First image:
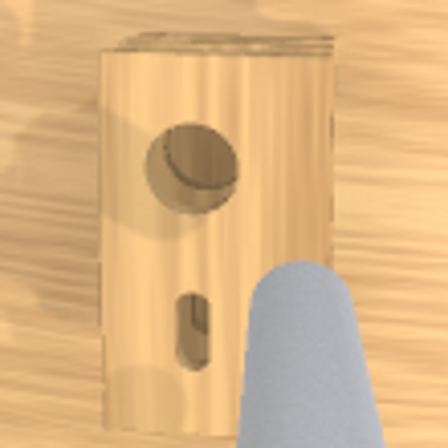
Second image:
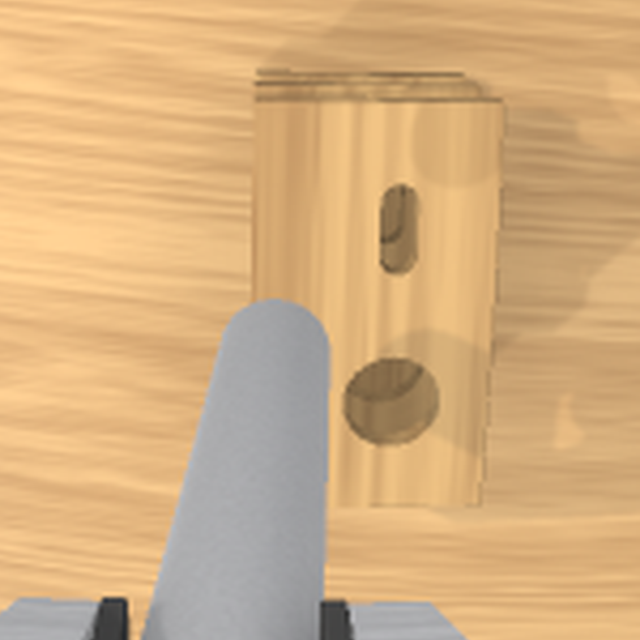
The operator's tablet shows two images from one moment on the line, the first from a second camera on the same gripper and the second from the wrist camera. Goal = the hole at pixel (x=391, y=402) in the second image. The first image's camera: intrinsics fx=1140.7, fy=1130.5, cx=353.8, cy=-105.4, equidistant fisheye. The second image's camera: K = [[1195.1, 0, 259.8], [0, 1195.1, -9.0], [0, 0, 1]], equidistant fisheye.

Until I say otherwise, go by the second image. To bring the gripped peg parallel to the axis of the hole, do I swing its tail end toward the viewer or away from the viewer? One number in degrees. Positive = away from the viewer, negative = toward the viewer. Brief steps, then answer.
If it were straight, the gripped peg would be seen about 20° from end-on
It's seen about 22° from end-on
Its tail end leans 22 - 20 = 2° away from the viewer, so its leading end points toward the viewer
Answer: -2
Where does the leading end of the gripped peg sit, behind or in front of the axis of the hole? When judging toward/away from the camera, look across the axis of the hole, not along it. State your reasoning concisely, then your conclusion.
The second image: leading end at (275, 350), hole at (391, 402)
The first image: leading end at (301, 309), hole at (191, 169)
Let g be the gap along the axis, d the offset away from the second image's camera, and s the offset to the right in the second image
s ≈ -15.5 mm
In the second image it looks -11.2 mm out along the axis: 0.39 g + 0.92 d + 0.09 s = -11.2
In the first image it looks 7.9 mm out along the axis: 0.24 g - 0.68 d + 0.69 s = 7.9
Solving: g = 21.5 mm, d = -19.8 mm
Answer: In front
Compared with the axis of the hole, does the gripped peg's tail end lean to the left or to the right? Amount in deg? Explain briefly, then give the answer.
Leading end at (275, 350)
50 mm back along its center line: (248, 534)
If it were straight, that would be at (281, 519)
The difference has a component of 35.0 px to the left
At about 10.25 px/mm, that's 35.0 / 10.25 = 3.4 mm
Its tail end leans asin(3.4 / 50) = 4° that way, so its leading end points to the right
Answer: 4° left
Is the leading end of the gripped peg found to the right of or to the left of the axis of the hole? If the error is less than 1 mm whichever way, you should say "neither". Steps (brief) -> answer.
Leading end at (275, 350), hole at (391, 402)
Gap along the axis ≈ 21.3 mm
Pushed straight in, it lands at (273, 304)
Its miss has a component of 99.6 px to the left
Scale that way ≈ 6.44 px/mm
Offset = 99.6 / 6.44 = 15.5 mm
Answer: Left
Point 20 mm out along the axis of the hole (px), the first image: (172, 196)
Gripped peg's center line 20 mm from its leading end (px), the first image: (304, 352)
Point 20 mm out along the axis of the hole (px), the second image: (406, 454)
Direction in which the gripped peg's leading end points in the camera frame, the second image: [0.06, -0.08, 0.99]
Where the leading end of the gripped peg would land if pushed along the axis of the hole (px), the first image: (307, 269)
